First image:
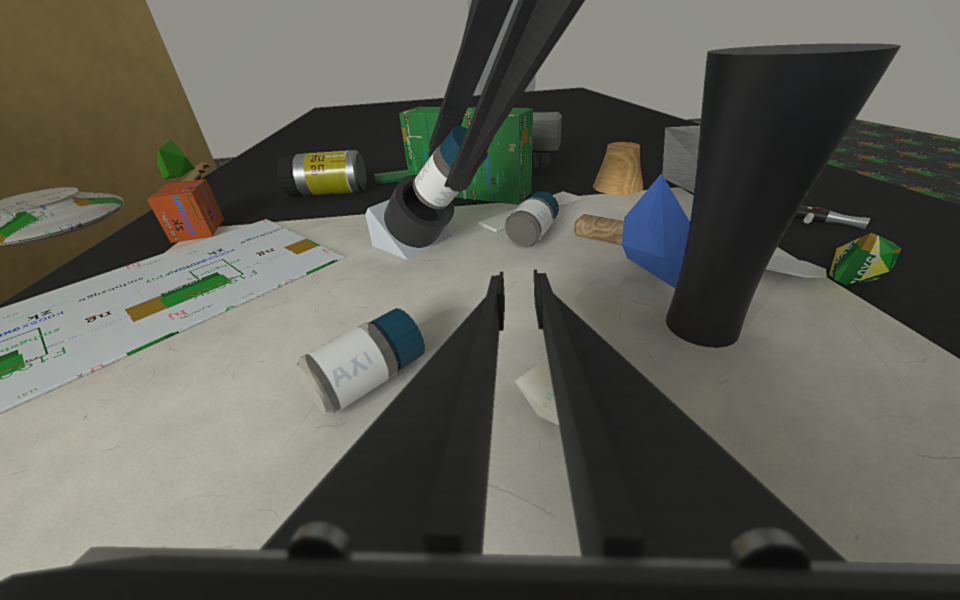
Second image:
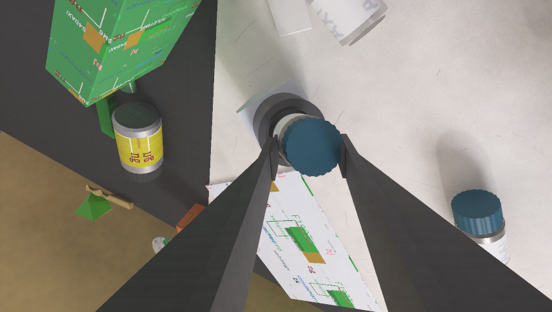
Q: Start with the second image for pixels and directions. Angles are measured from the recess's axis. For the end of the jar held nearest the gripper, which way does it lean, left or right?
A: left

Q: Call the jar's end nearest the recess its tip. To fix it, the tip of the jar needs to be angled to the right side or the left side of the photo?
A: It needs to be angled to the left side.

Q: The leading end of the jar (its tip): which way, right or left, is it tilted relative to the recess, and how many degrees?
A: Right, 4°

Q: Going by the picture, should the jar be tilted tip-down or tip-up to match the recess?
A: tip-up

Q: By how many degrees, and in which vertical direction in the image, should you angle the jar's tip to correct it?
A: 9° up
